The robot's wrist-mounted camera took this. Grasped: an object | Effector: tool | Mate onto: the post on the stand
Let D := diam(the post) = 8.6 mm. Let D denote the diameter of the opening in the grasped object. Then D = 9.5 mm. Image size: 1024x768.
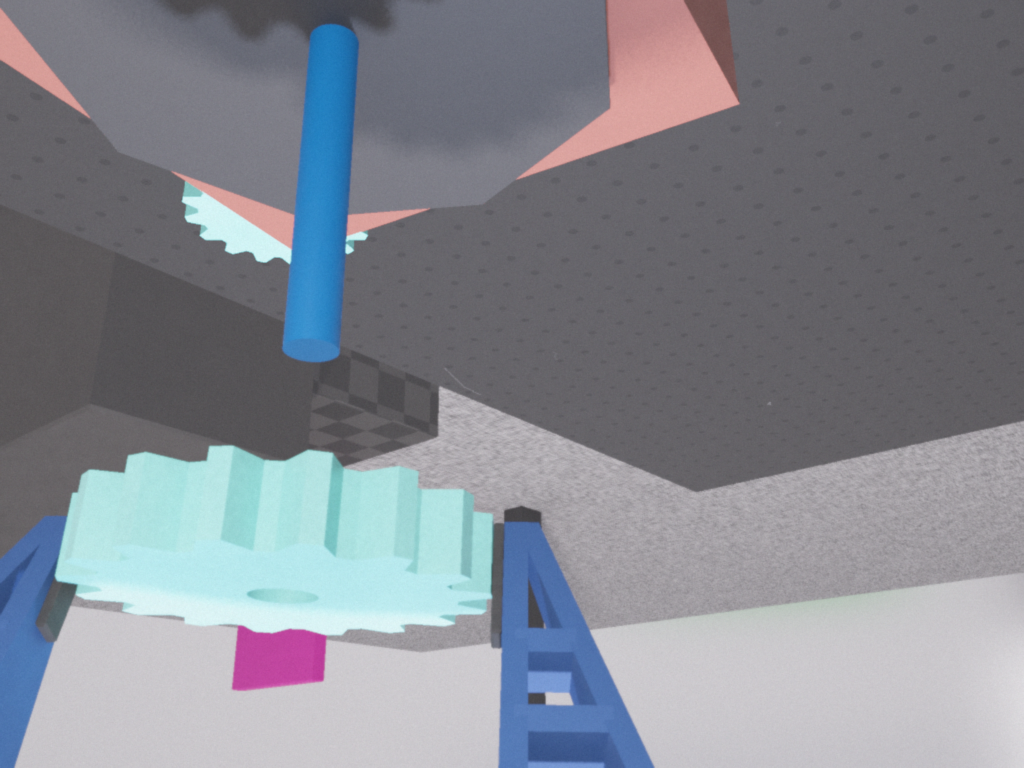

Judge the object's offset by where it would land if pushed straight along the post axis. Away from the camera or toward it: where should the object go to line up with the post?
Away from it
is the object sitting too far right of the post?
no
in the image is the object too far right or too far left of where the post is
too far left
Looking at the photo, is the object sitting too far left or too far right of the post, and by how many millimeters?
Too far left, 0.9 mm
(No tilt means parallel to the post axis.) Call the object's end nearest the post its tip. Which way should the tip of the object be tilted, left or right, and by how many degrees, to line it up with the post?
Left, 1.8 degrees
